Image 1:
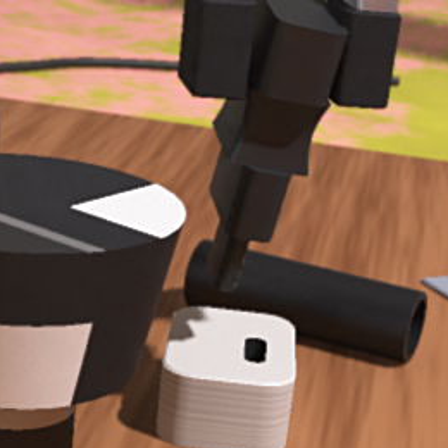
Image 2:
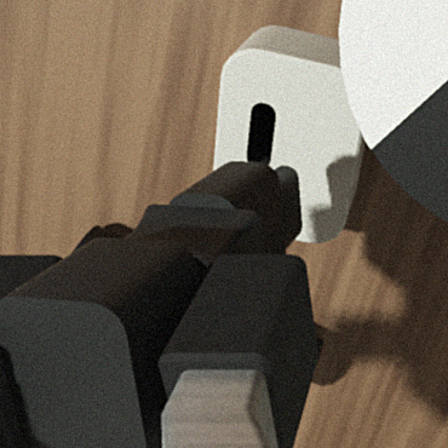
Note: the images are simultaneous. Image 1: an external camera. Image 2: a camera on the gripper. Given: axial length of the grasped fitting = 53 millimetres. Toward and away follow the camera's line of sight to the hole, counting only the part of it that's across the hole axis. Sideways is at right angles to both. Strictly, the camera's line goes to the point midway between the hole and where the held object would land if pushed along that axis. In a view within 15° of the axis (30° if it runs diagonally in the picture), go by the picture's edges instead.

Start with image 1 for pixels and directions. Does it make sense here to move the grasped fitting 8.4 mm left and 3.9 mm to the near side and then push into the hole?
No. That move goes the wrong way. Swing the grasped fitting's tail end 9.6° left and 6.3° to the far side, pivoting on its tip. Turn it 13.7° clockwise, as seen from its tail end. Shift the grasped fitting 8.4 mm right and 3.9 mm to the near side. Then push it straight in.
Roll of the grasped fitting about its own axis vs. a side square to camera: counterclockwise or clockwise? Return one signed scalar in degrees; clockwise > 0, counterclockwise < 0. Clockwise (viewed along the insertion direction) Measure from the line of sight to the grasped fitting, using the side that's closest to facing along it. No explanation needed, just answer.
-17.3
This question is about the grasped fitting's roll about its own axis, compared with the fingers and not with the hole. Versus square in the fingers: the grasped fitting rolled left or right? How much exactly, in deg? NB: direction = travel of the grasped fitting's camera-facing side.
Left, 0.6°
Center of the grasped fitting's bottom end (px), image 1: (220, 276)
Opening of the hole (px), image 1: (255, 350)
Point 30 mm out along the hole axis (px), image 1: (274, 200)
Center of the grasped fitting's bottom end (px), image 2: (289, 200)
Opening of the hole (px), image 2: (261, 136)
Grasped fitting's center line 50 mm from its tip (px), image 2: (96, 383)
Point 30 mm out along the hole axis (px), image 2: (203, 226)
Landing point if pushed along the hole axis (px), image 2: (305, 166)
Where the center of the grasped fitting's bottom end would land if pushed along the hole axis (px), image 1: (213, 337)
